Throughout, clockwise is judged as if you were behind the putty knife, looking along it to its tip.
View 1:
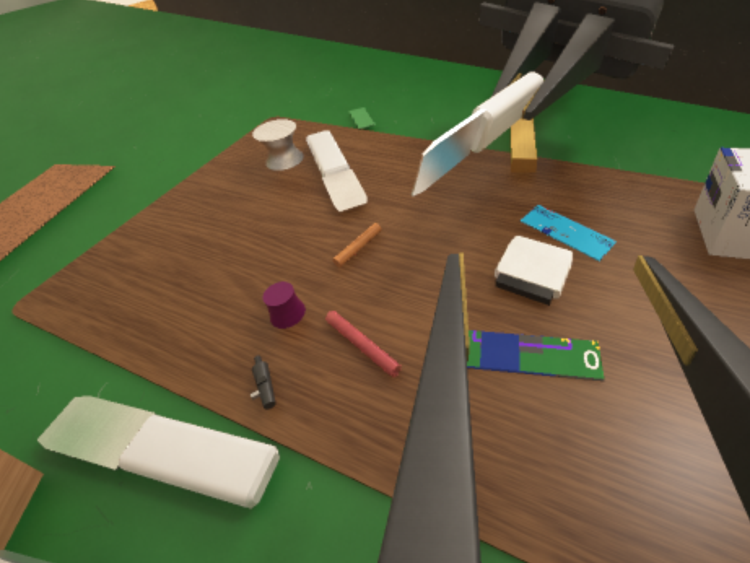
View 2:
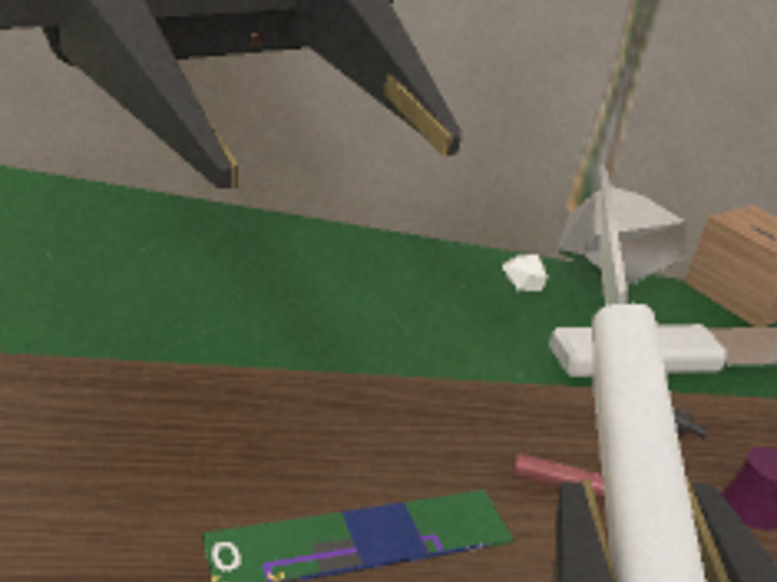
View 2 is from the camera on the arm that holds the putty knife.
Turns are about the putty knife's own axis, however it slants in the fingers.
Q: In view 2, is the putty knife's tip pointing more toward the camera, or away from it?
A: Away

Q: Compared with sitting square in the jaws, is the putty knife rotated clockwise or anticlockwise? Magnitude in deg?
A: 9.2° anticlockwise
